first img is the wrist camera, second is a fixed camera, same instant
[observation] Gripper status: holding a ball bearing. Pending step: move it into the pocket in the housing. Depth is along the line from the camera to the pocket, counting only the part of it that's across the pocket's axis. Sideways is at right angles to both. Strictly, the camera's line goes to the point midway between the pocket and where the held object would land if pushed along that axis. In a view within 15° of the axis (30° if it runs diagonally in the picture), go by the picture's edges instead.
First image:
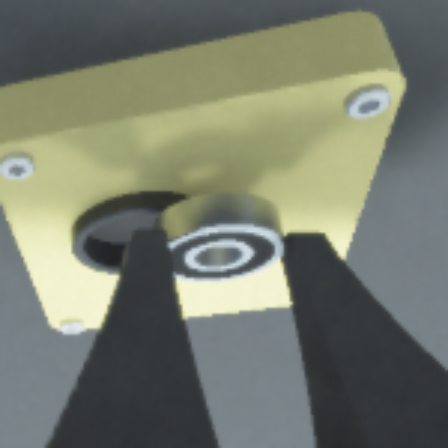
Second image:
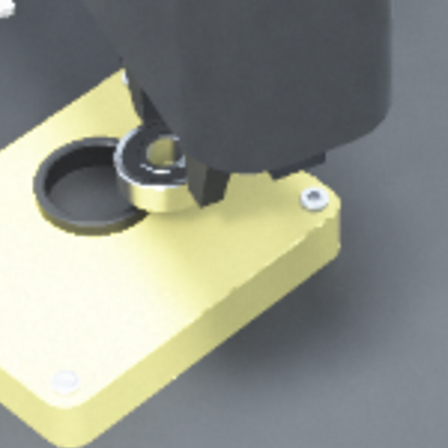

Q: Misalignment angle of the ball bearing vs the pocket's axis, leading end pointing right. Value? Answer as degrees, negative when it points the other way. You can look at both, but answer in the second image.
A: 3.2
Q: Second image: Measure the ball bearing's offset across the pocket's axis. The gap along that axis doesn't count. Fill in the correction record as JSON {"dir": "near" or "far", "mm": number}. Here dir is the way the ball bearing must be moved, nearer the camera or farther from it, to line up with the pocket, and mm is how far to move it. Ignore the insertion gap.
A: {"dir": "far", "mm": 4}
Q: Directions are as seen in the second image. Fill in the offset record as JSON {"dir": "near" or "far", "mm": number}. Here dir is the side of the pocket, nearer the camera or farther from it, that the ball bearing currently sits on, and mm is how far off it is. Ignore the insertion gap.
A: {"dir": "near", "mm": 4}
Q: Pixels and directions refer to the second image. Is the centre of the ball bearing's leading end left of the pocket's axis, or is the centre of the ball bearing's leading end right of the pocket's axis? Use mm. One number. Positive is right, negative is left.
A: 15
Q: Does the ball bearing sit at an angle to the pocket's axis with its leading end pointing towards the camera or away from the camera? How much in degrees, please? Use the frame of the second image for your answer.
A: towards, 1.8°
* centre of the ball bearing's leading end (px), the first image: (214, 224)
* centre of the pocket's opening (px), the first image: (140, 244)
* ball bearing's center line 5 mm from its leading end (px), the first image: (217, 248)
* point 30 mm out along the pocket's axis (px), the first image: (163, 388)
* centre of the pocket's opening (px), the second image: (95, 179)
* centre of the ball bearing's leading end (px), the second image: (168, 175)
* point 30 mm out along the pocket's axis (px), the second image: (84, 72)
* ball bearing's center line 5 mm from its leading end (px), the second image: (166, 158)
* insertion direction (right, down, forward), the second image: [0.05, 0.61, 0.79]
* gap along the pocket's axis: 3 mm
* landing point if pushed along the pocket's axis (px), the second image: (169, 186)
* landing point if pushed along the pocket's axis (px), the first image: (210, 209)
